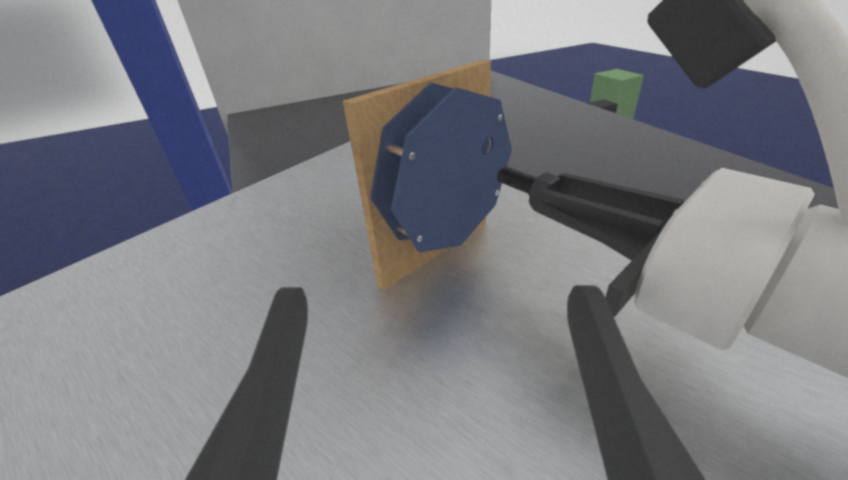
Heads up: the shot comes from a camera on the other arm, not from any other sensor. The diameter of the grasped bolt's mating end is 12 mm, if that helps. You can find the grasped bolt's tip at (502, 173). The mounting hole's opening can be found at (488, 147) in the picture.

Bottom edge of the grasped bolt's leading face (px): (498, 181)
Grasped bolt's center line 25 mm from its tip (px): (532, 185)
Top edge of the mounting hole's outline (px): (491, 137)
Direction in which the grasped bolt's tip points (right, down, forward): [-0.66, -0.41, 0.63]
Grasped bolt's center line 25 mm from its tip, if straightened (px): (533, 185)
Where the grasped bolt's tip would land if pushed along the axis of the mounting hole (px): (485, 168)
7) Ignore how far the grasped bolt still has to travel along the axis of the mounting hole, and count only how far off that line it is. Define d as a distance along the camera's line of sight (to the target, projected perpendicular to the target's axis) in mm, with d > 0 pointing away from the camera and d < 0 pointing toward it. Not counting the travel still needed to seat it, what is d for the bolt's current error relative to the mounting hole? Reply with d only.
5.8
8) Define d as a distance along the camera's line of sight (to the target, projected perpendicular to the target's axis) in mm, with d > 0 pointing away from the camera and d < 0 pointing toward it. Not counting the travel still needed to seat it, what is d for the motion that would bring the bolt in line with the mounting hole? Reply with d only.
-5.8
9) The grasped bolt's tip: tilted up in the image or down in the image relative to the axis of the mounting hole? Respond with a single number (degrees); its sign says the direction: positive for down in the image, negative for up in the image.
-2
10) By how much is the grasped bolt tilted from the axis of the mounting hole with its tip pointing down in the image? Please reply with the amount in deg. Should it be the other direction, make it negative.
-2
